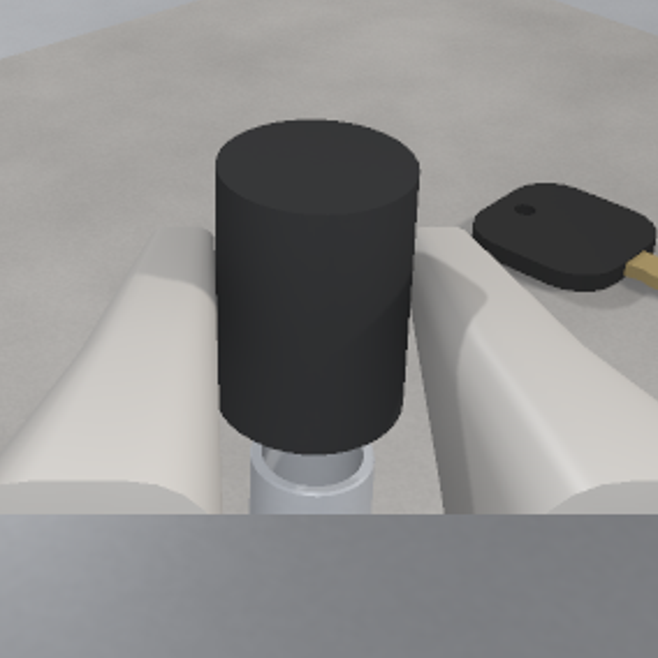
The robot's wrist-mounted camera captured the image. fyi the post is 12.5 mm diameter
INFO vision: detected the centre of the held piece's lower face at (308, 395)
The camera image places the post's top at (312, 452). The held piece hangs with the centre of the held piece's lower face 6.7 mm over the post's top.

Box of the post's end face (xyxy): [250, 412, 374, 494]
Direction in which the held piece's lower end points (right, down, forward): [0.00, 0.91, 0.42]
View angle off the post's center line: 50.6°
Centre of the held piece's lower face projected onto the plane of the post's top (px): (306, 450)
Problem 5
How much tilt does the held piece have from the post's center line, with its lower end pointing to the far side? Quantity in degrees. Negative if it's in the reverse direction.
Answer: -0.1
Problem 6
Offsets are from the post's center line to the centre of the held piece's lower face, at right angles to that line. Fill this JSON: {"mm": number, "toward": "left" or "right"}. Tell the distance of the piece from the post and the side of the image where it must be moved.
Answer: {"mm": 0.6, "toward": "right"}
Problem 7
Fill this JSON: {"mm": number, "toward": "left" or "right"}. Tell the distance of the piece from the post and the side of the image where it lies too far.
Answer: {"mm": 0.6, "toward": "left"}
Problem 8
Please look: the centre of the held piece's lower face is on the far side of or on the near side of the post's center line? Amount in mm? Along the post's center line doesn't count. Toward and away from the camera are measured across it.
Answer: 0.2 mm to the far side
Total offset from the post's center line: 0.7 mm
